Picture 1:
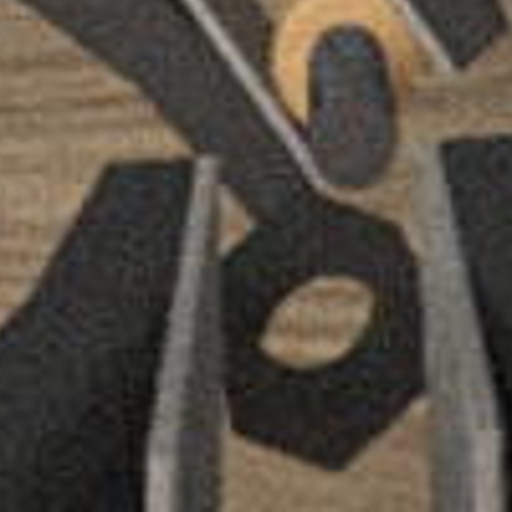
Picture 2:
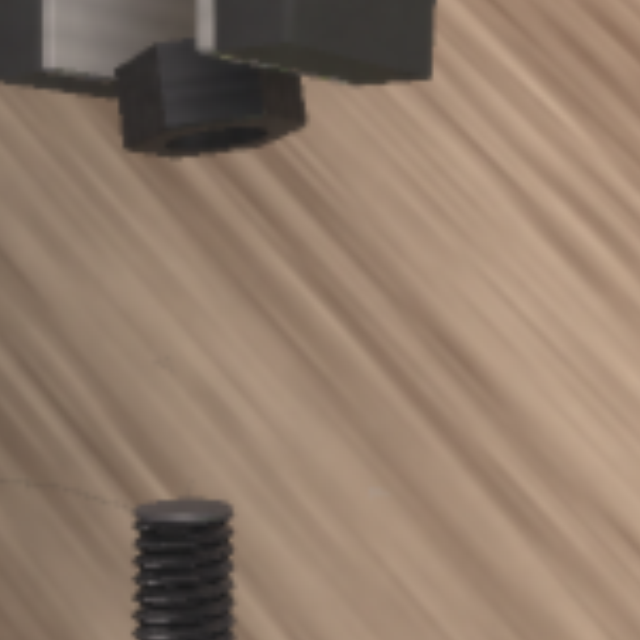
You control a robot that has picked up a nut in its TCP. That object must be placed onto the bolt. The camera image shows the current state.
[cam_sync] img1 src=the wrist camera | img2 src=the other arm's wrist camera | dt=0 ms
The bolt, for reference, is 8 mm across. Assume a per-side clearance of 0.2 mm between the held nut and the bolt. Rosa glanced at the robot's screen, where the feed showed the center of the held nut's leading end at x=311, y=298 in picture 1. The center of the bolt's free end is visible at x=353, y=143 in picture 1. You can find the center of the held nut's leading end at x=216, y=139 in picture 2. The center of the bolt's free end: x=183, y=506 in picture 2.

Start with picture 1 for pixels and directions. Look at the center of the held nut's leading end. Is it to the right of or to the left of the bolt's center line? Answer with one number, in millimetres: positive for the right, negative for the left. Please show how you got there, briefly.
Leading end at x=311, y=298, bolt at x=353, y=143
Gap along the axis ≈ 28.1 mm
Pushed straight on, it lands at x=309, y=144
Its miss has a component of 43.6 px to the left
Scale that way ≈ 11.83 px/mm
Offset = 43.6 / 11.83 = 3.7 mm
So: -3.7
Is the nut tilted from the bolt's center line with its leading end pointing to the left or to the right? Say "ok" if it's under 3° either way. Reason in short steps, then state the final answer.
Leading end at x=311, y=298
10 mm back along its center line: x=336, y=375
If it were straight, that would be at x=312, y=374
The difference has a component of 24.1 px to the right
At about 16.35 px/mm, that's 24.1 / 16.35 = 1.5 mm
Its rear end leans asin(1.5 / 10) = 9° that way, so its leading end points to the left
So: left
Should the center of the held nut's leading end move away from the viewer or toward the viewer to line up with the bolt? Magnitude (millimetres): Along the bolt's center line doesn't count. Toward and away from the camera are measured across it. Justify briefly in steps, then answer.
Picture 1: leading end at x=311, y=298, bolt at x=353, y=143
Picture 2: leading end at x=216, y=139, bolt at x=183, y=506
Let g be the gap along the axis, d the offset away from picture 1's camera, and s the offset to the right in picture 1
s ≈ -3.7 mm
In picture 1 it looks 8.8 mm out along the axis: 0.33 g + 0.94 d + 0.03 s = 8.8
In picture 2 it looks 27.3 mm out along the axis: 0.99 g + 0.14 d + 0.09 s = 27.3
Solving: g = 28.0 mm, d = -0.3 mm
So: away, 0.3 mm
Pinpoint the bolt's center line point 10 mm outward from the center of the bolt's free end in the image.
x=357, y=190
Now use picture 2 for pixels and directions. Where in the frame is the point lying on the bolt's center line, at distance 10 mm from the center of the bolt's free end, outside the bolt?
x=182, y=372
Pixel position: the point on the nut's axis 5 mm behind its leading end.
x=208, y=78
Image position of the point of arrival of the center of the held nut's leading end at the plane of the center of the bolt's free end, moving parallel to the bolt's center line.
x=221, y=510
